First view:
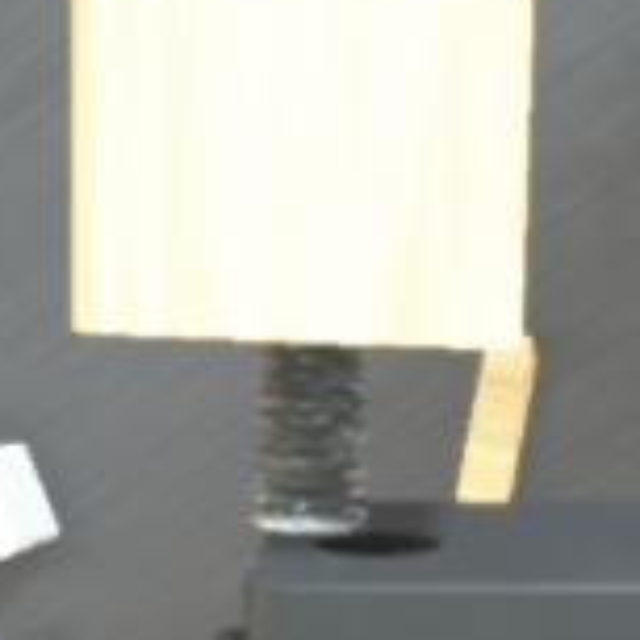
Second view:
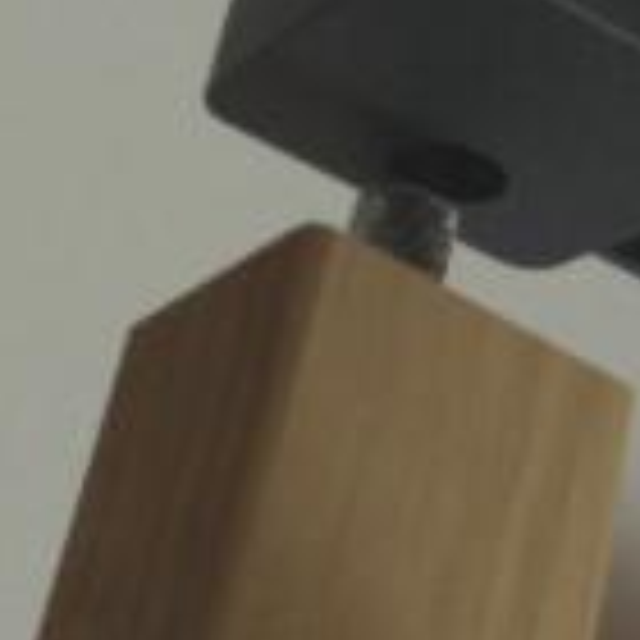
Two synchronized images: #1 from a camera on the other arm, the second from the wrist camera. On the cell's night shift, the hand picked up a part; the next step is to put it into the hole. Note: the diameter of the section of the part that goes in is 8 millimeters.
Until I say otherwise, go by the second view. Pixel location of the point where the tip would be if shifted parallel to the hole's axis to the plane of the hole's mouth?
(410, 193)

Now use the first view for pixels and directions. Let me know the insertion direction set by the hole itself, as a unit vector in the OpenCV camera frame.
[0.00, 0.96, 0.28]

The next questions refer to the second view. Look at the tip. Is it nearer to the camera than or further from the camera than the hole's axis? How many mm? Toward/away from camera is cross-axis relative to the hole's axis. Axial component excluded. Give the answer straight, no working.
further, 4.2 mm

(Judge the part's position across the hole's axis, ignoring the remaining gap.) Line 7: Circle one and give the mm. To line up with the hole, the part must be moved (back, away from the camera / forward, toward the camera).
Forward, toward the camera, 4.2 mm

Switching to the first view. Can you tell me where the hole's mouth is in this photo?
(378, 544)

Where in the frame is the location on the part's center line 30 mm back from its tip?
(316, 69)

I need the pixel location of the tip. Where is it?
(308, 525)

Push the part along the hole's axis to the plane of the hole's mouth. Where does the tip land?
(309, 544)

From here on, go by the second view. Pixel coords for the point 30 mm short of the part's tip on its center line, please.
(317, 574)

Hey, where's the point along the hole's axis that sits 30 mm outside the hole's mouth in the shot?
(363, 554)

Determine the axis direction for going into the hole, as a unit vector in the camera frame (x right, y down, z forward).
[0.29, -0.85, 0.44]

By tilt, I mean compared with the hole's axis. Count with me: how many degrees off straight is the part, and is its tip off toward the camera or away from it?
2.9 degrees, away from the camera.

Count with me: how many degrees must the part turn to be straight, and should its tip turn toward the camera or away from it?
2.9 degrees, toward the camera.

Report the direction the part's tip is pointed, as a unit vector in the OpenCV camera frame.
[0.31, -0.82, 0.48]

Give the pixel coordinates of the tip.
(406, 208)

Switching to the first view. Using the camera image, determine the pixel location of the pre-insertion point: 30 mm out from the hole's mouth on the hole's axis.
(371, 89)

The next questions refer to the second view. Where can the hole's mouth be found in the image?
(447, 173)

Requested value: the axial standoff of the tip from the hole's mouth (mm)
1.3 mm
